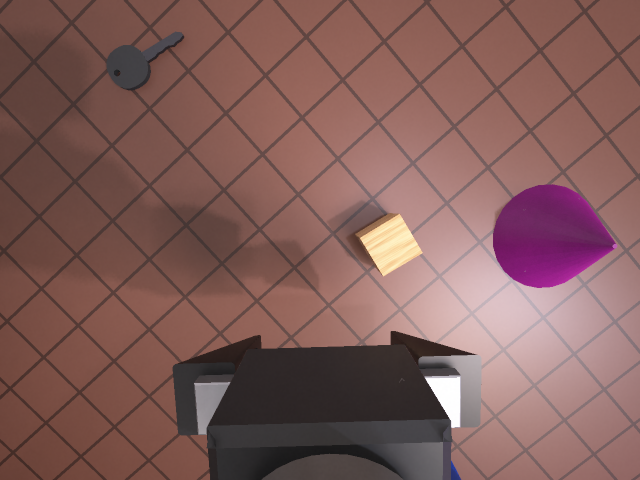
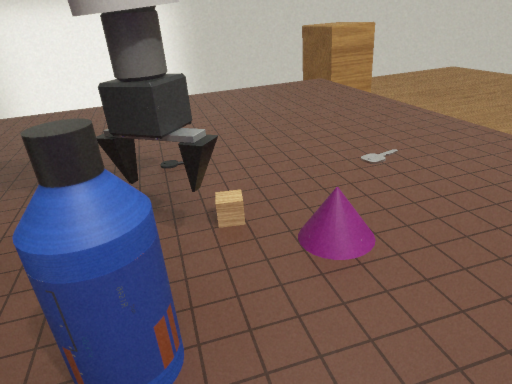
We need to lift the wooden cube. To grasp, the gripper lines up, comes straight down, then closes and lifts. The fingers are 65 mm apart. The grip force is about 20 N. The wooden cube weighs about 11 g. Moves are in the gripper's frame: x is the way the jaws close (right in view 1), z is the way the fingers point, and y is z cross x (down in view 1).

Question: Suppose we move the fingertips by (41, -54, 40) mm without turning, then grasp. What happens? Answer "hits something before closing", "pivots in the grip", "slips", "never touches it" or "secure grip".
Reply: secure grip
